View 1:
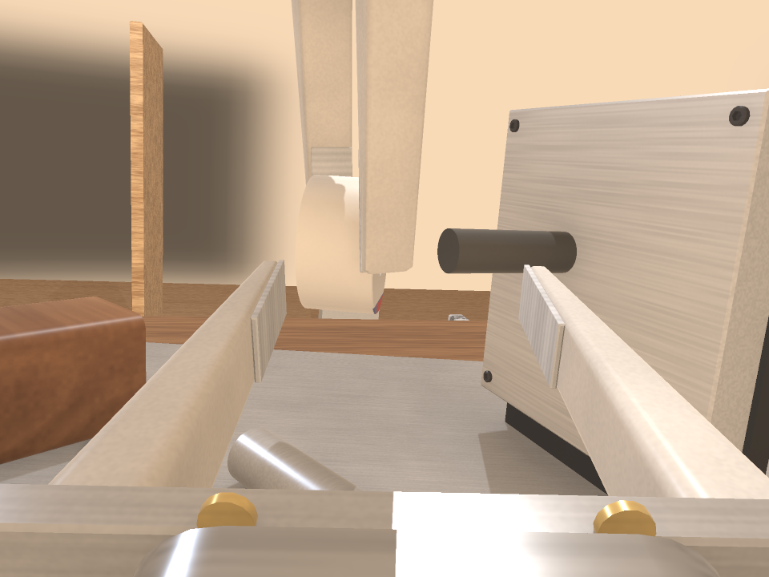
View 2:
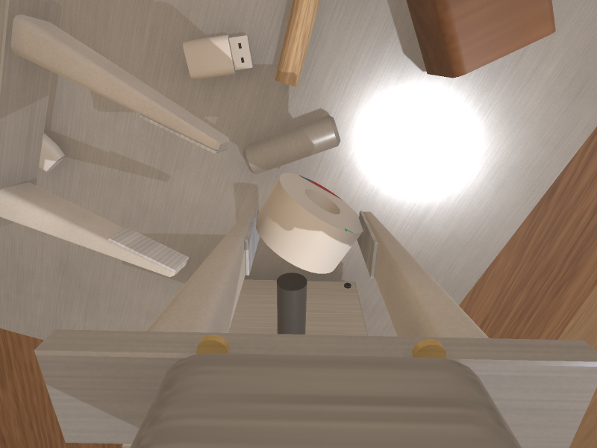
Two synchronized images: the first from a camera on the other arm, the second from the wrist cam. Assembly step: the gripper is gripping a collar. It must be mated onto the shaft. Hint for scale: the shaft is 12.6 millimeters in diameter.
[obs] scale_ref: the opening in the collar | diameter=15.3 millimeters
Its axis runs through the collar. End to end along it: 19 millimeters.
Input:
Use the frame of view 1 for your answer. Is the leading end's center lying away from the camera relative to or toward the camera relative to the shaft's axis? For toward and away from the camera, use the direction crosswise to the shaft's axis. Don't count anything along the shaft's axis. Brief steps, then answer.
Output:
View 1: leading end at [382, 247], shaft at [448, 250]
View 2: leading end at [296, 241], shaft at [291, 281]
Let g be the gap along the axis, d the offset away from view 1's camera, and s the offset downward in view 1
s ≈ -0.7 mm
In view 1 it looks 17.7 mm out along the axis: 0.88 g + 0.48 d = 17.7
In view 2 it looks 1.6 mm across the axis (right is positive): 0.99 d - 0.13 s = 1.6
Solving: g = 19.3 mm, d = 1.5 mm
So: Away
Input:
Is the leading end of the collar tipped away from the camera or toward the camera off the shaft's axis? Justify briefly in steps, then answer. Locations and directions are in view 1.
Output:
If it were straight, the collar would be seen about 67° from end-on
It's seen about 96° from end-on
Its rear end leans 96 - 67 = 29° away from the camera, so its leading end points toward the camera
So: Toward
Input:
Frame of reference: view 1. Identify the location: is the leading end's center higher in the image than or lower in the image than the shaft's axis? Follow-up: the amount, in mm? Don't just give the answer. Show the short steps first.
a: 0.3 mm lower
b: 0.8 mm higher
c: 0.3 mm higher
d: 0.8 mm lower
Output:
Leading end at [382, 247], shaft at [448, 250]
Gap along the axis ≈ 19.4 mm
Pushed straight on, it lands at [445, 248]
Its miss has a component of 2.7 px up in the image
Scale that way ≈ 3.57 px/mm
Offset = 2.7 / 3.57 = 0.8 mm
So: b
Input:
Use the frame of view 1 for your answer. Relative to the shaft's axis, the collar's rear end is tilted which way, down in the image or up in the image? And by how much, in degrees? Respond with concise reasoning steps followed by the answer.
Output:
Leading end at [382, 247]
10 mm back along its center line: [345, 244]
If it were straight, that would be at [347, 246]
The difference has a component of 2.3 px up in the image
At about 3.75 px/mm, that's 2.3 / 3.75 = 0.6 mm
Its rear end leans asin(0.6 / 10) = 3° that way, so its leading end points down in the image
So: Up, 3°
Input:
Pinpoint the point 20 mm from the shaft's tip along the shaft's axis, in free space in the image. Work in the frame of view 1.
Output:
[382, 250]
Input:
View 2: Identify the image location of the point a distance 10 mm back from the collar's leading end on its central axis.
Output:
[309, 221]
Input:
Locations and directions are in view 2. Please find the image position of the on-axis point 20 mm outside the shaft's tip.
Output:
[292, 239]
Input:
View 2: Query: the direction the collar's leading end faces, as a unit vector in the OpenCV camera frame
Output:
[-0.51, 0.78, 0.38]
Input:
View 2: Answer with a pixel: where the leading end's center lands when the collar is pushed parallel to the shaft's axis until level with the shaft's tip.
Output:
[295, 282]
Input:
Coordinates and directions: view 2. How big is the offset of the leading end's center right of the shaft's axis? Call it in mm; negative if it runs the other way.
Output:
+1.6
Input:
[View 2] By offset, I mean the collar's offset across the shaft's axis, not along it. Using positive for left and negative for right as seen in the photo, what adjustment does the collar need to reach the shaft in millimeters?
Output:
+1.6 mm
